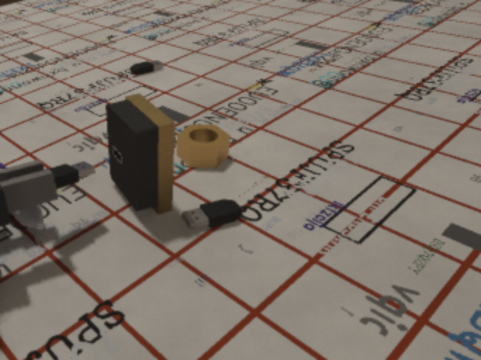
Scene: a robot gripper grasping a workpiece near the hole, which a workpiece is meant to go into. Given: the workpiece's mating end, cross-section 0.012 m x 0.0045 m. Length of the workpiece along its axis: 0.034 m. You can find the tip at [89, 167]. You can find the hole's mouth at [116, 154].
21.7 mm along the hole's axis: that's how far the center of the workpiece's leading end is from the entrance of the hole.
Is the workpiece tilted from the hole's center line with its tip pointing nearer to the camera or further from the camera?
further

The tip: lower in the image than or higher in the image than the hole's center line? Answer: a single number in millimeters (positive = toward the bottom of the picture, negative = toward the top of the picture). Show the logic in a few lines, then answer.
Tip at [89, 167], hole at [116, 154]
Gap along the axis ≈ 21.7 mm
Pushed straight in, it lands at [123, 157]
Its miss has a component of 4.9 px toward the bottom of the picture
Scale that way ≈ 1.62 px/mm
Offset = 4.9 / 1.62 = 3.0 mm
Answer: 3.0

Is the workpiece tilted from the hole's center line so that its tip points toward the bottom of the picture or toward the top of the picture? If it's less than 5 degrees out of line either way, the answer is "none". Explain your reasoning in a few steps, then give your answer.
Tip at [89, 167]
20 mm back along its center line: [60, 176]
If it were straight, that would be at [57, 175]
The difference has a component of 1.3 px toward the bottom of the picture
At about 1.72 px/mm, that's 1.3 / 1.72 = 0.8 mm
Its rear end leans asin(0.8 / 20) = 2° that way, so its tip points toward the top of the picture
Answer: none

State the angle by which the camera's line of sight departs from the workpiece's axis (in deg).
60 degrees

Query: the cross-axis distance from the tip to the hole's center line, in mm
9.9 mm
